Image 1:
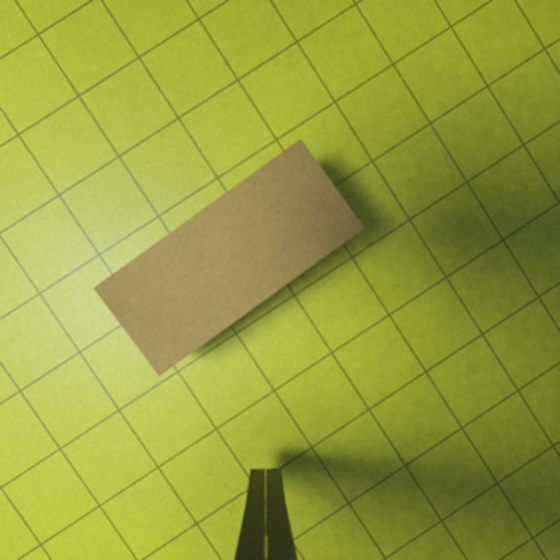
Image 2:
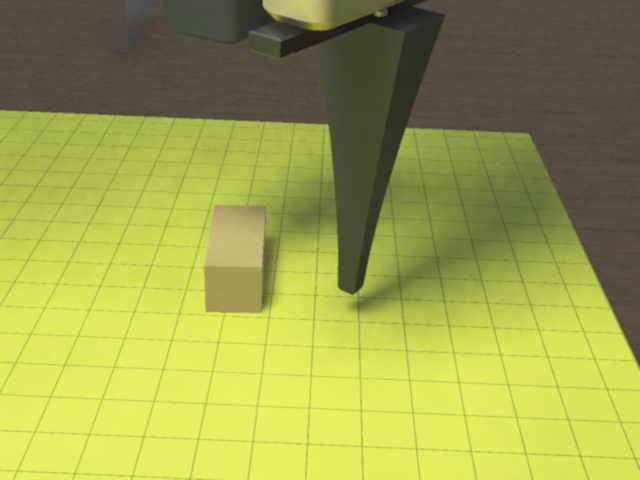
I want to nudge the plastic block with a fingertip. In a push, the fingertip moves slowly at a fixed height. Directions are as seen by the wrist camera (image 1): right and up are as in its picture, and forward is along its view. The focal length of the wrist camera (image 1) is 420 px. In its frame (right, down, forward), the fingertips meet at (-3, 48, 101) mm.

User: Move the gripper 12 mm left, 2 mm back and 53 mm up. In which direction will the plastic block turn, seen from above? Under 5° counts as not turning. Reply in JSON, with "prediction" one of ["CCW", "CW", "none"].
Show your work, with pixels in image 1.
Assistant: The push goes from (265, 481) to (216, 258).
In image 1, it goes mostly up.
The center of mass is at (233, 258).
The push's line passes left of the center of mass.
Pushing up, left of the center of mass, turns it clockwise.
Answer: {"prediction": "CW"}
